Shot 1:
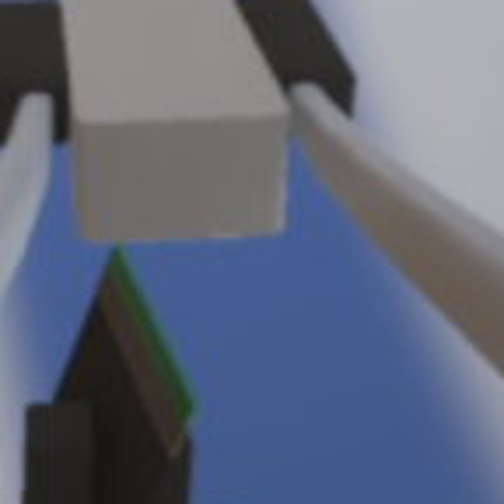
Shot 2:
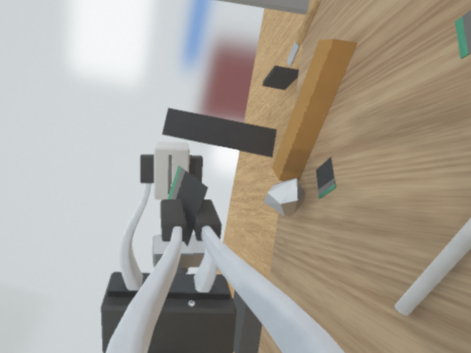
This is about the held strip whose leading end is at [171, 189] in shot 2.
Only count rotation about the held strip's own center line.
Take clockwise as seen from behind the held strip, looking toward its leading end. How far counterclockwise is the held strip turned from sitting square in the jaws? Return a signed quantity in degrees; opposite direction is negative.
-17.9
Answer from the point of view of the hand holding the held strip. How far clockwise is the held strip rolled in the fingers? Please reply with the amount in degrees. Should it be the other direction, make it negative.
+17.9
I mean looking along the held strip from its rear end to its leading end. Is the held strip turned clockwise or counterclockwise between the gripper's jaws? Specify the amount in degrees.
17.9° clockwise
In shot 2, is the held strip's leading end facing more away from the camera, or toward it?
Away
